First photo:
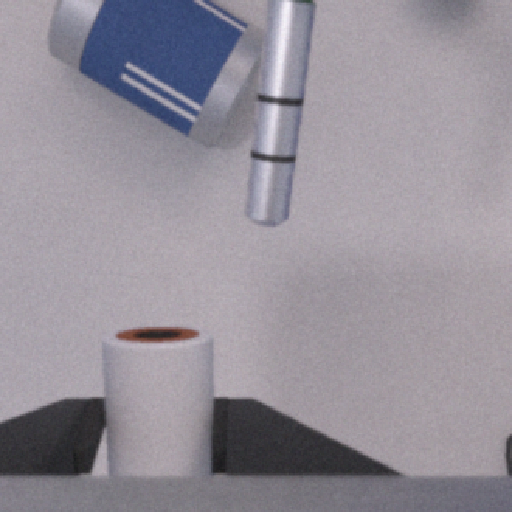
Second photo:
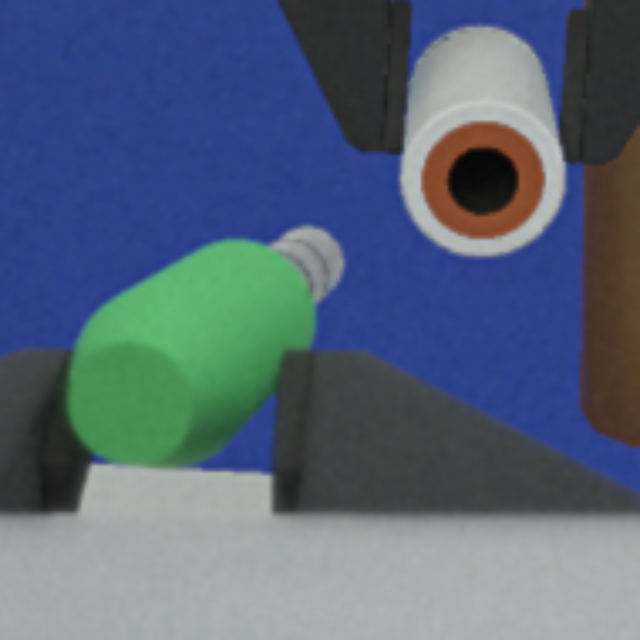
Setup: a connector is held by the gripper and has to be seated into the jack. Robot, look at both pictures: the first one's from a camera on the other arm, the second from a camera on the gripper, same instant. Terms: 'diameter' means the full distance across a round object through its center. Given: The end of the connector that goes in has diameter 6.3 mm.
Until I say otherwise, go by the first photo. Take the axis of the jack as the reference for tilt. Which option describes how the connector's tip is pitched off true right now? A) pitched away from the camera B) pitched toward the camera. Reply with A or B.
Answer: A
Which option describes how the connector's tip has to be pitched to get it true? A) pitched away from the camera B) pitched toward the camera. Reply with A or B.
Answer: B
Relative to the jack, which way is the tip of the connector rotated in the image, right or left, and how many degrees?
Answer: Left, 6 degrees
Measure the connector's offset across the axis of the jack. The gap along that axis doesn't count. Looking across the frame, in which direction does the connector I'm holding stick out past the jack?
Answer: To the right.
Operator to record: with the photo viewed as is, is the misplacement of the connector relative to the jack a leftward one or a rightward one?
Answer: Rightward
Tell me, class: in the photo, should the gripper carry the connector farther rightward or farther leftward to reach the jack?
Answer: It should carry it farther leftward.
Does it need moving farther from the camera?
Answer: No.
